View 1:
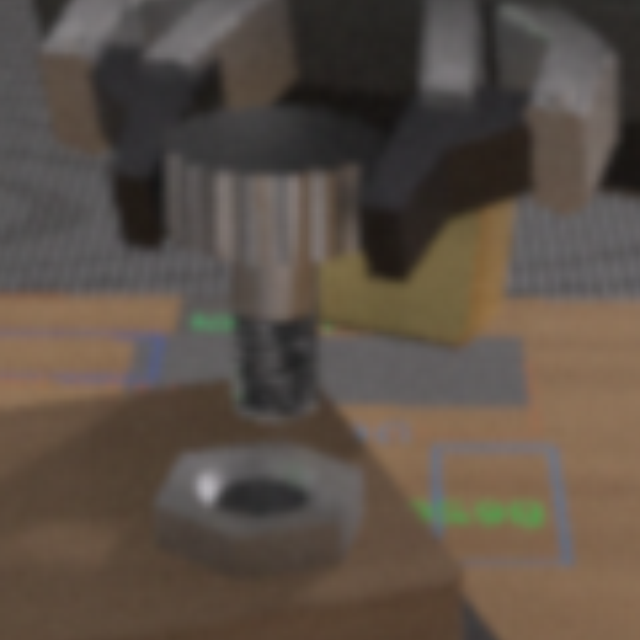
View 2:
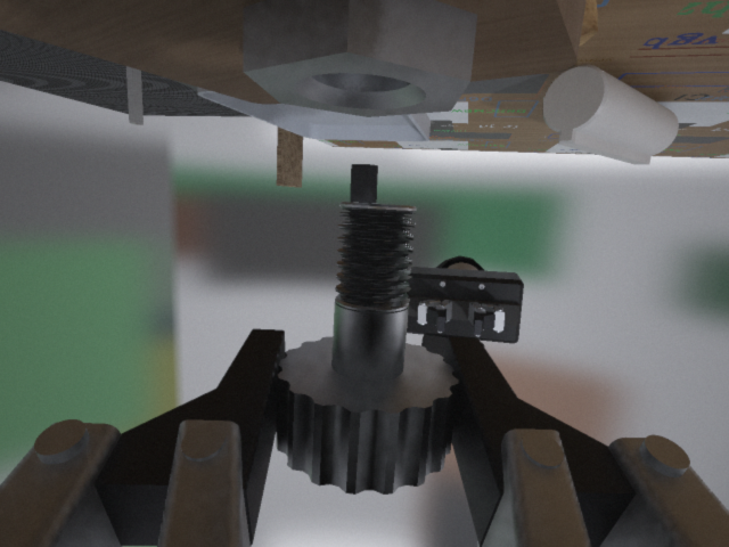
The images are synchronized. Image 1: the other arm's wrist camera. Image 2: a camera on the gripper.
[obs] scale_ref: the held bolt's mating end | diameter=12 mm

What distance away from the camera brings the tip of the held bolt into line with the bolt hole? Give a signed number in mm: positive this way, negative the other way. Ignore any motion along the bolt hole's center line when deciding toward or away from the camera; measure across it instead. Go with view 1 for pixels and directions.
4.1
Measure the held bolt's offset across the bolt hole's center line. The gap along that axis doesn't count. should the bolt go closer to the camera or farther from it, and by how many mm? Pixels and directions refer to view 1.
farther from the camera, 4.1 mm
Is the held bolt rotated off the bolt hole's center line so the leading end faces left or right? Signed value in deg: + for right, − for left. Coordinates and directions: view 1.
0
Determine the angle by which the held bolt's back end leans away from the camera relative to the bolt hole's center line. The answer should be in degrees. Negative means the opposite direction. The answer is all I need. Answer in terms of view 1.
1
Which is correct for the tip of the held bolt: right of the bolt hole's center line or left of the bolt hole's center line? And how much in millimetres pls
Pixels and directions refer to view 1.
Right, 2.4 mm
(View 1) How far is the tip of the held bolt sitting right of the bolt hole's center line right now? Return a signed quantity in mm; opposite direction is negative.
2.4
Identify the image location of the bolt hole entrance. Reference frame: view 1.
(260, 486)
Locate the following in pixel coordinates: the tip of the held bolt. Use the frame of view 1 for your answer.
(276, 405)
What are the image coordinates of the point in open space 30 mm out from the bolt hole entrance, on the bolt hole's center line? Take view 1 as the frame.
(256, 287)
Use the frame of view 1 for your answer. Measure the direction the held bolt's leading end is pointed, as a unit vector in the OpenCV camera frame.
[-0.03, 0.89, 0.46]
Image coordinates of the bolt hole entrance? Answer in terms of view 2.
(360, 94)
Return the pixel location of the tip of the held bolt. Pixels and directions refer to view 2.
(378, 203)
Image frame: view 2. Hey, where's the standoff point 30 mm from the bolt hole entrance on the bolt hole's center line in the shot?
(348, 308)
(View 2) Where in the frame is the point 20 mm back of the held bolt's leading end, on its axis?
(369, 331)
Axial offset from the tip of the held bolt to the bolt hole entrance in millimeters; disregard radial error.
14.4 mm
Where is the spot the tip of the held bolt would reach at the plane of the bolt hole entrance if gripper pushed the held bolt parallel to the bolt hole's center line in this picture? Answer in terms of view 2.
(385, 101)
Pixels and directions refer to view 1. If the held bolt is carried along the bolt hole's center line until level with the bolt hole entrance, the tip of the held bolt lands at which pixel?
(277, 500)
